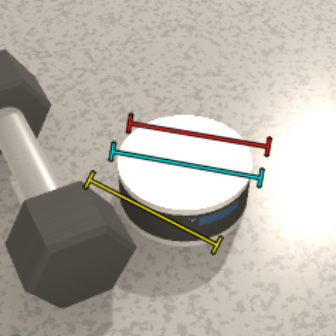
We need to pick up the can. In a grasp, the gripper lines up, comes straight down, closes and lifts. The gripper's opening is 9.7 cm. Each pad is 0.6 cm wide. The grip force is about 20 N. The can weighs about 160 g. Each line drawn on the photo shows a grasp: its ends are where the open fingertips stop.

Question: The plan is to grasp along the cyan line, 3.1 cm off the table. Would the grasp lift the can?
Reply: Yes
